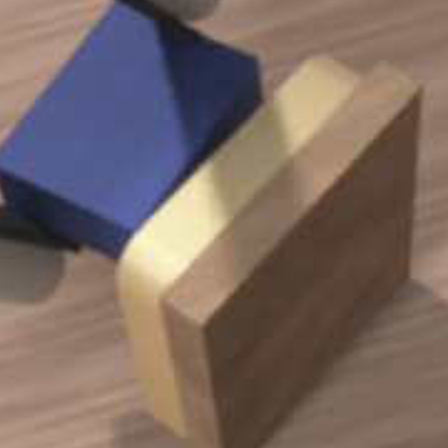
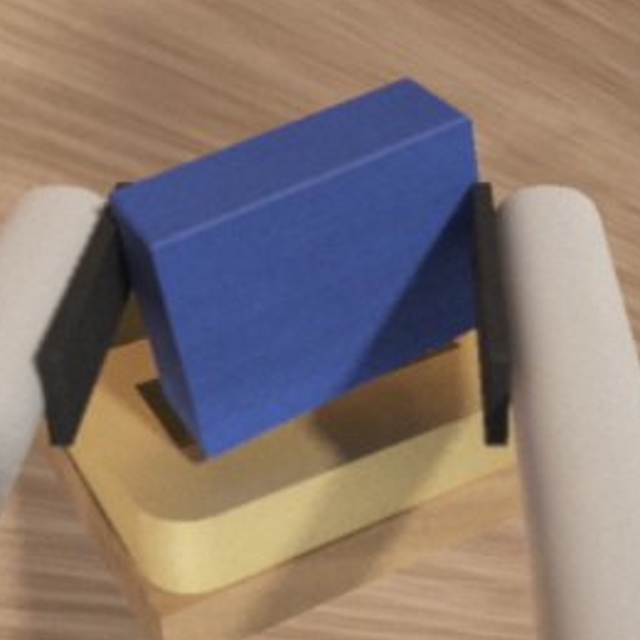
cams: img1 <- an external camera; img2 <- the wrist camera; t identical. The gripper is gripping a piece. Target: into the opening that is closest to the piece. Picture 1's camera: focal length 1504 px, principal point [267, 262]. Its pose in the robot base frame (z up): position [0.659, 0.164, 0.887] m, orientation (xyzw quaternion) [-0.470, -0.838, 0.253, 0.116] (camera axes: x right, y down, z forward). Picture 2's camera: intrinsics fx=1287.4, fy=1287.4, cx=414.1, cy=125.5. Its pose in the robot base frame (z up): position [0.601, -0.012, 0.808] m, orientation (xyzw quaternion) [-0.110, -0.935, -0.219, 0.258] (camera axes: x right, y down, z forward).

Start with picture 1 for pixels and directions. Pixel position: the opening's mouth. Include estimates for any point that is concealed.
[234, 213]

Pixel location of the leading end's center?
[205, 167]

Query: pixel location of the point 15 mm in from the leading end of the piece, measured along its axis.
[122, 130]

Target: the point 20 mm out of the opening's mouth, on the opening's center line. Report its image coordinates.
[138, 151]

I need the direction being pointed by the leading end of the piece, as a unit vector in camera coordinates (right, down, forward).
[0.87, 0.40, -0.30]

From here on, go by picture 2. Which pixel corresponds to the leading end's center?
[332, 358]

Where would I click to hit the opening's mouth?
[301, 365]

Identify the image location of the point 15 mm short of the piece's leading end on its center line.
[310, 249]

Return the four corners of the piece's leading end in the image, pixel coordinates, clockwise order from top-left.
[164, 396], [437, 270], [496, 321], [209, 462]

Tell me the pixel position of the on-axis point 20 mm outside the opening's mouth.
[294, 217]

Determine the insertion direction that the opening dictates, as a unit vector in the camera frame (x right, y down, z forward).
[0.00, 0.91, 0.42]

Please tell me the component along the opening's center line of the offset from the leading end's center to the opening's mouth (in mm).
5.4

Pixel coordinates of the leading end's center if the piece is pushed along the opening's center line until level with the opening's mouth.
[334, 398]

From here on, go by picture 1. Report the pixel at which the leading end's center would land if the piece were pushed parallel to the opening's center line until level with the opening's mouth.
[232, 184]

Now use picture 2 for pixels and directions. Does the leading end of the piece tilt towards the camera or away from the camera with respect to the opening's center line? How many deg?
4 deg away

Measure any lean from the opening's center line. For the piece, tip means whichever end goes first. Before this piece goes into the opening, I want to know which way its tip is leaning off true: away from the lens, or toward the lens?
Away from the lens

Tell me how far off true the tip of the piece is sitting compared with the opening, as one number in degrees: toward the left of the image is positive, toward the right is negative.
-8°

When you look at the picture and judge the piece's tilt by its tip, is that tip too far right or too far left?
The tip is too far right.

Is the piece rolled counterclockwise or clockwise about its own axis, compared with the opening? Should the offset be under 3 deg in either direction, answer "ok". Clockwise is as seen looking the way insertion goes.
ok

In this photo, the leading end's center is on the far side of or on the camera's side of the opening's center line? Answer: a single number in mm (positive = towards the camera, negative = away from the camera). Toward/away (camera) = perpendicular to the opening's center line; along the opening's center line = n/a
6.7

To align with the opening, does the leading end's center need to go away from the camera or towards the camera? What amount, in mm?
6.7 mm away

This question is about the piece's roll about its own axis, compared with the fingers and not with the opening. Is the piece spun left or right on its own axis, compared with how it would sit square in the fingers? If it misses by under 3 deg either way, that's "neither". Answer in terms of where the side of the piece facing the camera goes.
right

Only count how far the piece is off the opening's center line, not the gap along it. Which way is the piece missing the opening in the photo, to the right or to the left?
It's missing it to the right.

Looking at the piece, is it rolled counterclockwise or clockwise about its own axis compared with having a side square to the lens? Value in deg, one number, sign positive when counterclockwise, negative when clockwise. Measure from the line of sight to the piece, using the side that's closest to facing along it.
21
